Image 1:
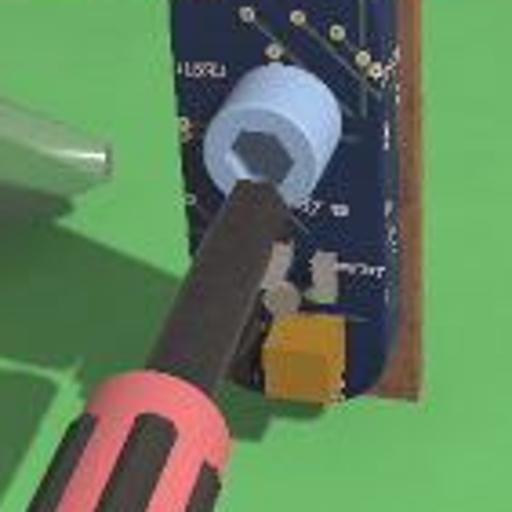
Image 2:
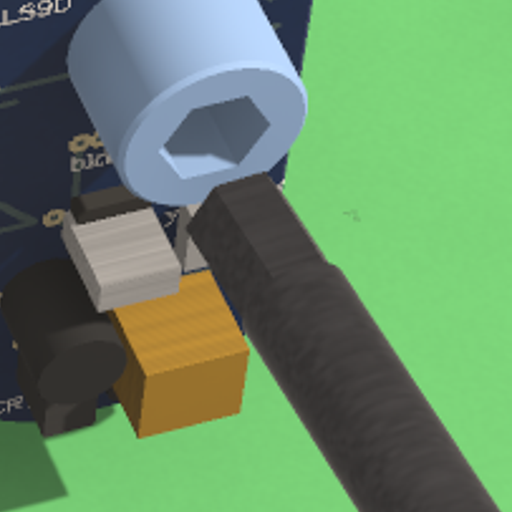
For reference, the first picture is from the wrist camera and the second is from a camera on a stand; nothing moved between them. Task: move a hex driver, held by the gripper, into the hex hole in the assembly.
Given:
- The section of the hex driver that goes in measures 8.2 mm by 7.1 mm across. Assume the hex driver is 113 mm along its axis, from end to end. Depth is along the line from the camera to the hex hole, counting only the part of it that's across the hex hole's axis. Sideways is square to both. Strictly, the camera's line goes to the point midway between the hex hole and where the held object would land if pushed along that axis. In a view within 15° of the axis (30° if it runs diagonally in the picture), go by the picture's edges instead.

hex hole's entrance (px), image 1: (259, 159)
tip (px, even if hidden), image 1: (257, 204)
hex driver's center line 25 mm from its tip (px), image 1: (206, 318)
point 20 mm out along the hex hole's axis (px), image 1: (208, 247)
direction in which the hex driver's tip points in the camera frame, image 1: [0.12, -0.58, 0.80]
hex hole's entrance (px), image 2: (215, 137)
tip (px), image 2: (232, 208)
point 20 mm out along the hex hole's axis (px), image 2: (321, 339)
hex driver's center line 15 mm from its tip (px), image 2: (325, 352)
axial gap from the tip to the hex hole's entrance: 3.4 mm
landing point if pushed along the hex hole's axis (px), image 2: (215, 175)
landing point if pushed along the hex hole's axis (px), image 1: (265, 190)
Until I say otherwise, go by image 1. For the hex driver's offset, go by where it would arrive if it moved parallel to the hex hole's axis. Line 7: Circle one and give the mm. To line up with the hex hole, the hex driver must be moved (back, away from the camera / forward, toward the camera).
Forward, toward the camera, 3.4 mm
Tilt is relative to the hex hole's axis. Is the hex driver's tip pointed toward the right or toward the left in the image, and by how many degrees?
Toward the left, 3°
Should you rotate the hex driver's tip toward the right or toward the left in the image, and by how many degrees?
Toward the right, 3°
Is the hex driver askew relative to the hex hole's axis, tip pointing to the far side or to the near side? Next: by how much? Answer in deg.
3 deg to the far side
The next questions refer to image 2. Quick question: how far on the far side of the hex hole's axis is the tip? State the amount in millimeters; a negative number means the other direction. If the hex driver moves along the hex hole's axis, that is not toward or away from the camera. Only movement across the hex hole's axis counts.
4.0
